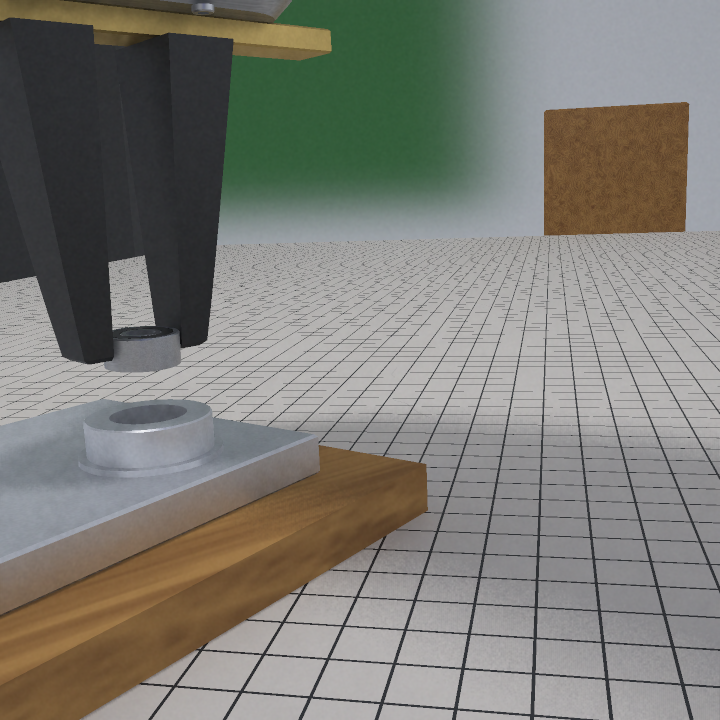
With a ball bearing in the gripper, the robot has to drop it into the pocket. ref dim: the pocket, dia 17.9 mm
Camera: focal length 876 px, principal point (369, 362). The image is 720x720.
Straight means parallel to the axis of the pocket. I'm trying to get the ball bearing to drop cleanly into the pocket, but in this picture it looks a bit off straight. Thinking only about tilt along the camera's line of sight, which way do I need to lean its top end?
Away from the camera
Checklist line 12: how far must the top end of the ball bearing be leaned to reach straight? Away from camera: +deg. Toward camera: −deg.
2°
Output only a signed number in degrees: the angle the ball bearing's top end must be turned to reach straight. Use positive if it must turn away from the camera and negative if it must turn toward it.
2
